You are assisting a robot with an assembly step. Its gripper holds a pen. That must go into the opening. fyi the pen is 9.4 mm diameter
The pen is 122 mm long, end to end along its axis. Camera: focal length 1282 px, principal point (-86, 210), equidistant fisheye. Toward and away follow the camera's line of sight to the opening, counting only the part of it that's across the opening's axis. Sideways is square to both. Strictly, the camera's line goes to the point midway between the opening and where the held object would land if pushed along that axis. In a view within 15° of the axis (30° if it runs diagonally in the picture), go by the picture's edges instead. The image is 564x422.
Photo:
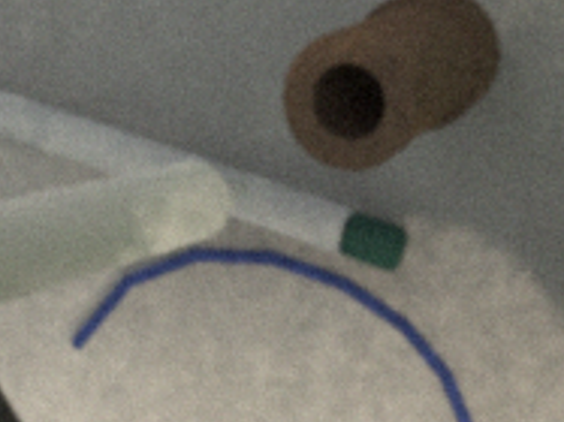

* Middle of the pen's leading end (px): (244, 187)
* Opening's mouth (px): (348, 101)
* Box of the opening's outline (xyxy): [311, 63, 385, 140]
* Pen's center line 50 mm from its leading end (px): (20, 247)
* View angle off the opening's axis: 19 degrees
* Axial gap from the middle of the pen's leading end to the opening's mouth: 32.8 mm
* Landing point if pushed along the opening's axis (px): (320, 140)
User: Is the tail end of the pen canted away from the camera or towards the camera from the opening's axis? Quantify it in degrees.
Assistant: Away, 1 degree
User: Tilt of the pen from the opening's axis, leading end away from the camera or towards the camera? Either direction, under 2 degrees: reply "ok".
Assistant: ok
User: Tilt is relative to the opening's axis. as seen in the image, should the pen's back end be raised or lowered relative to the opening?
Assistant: it should be lowered.
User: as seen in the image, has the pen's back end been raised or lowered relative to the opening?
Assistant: it's been raised.
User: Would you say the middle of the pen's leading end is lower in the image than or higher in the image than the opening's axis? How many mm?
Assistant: Lower, 2.9 mm
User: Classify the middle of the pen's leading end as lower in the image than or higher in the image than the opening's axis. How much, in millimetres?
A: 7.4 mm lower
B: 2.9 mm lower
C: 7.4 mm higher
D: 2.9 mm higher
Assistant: B
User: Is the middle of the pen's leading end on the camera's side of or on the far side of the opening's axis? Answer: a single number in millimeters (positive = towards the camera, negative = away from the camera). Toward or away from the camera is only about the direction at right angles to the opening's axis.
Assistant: -6.9
